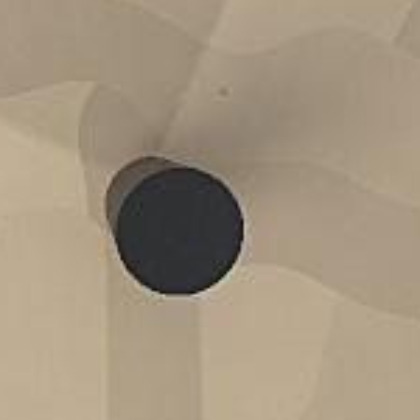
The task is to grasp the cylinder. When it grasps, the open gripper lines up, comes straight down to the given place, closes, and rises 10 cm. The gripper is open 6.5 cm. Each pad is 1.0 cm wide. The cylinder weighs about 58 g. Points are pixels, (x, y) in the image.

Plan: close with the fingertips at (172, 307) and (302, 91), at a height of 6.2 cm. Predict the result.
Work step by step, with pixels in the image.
Way in: clear.
The fingers overlap it by 2.6 cm from their tips.
They only catch its edge, so the first finger pushes it aside.
Answer: A finger catches its edge, and pushes it aside.
